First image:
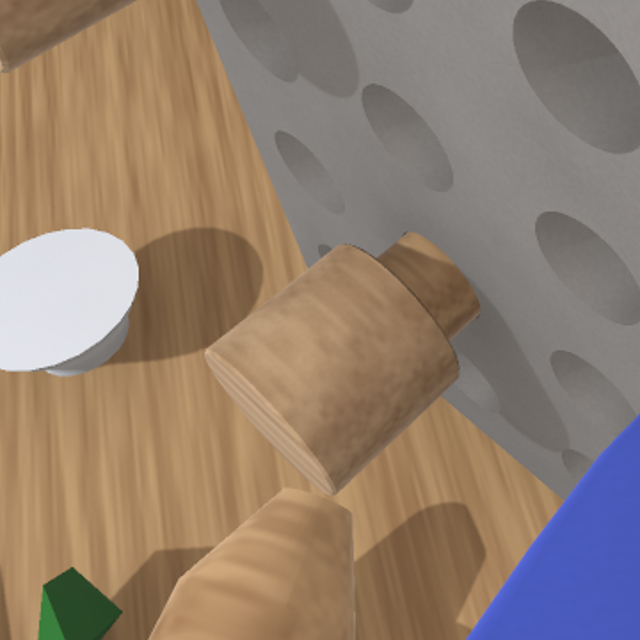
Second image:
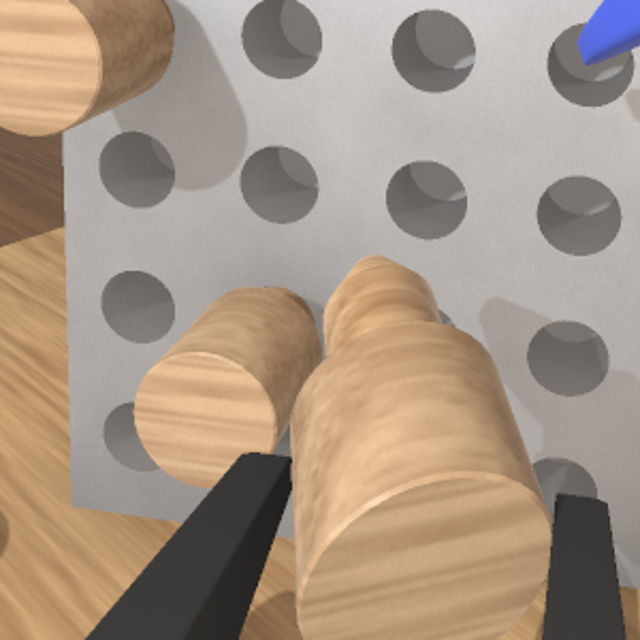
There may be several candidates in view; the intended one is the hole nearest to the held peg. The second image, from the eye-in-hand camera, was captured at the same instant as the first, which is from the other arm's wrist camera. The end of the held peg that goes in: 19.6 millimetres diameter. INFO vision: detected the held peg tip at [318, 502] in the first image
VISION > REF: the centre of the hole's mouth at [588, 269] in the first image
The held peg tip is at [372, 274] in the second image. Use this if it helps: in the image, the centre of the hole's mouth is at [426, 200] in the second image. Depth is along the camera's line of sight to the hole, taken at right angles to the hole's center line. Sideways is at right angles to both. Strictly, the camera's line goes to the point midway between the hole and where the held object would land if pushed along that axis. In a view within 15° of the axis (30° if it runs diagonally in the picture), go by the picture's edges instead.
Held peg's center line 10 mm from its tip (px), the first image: [276, 594]
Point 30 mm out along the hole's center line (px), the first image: [426, 424]
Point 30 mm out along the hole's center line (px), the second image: [393, 258]
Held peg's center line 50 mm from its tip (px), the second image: [416, 501]
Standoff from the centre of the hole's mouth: 45.3 mm
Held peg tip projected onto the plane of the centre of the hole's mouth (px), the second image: [426, 182]
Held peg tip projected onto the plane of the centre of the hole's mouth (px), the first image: [586, 249]

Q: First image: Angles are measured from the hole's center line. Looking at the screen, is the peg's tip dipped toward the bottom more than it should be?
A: No

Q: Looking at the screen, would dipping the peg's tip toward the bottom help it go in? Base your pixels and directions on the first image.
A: Yes

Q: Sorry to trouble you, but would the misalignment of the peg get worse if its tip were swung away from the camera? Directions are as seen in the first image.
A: Yes

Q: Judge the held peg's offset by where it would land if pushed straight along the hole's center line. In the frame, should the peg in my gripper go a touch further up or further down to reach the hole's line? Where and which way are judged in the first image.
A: down

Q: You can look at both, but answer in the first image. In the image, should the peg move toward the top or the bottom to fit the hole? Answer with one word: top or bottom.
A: bottom

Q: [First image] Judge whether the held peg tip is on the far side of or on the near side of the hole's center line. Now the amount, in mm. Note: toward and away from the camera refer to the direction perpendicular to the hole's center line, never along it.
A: Near side, 4.0 mm

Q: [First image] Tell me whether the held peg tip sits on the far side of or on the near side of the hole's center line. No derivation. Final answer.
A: Near side
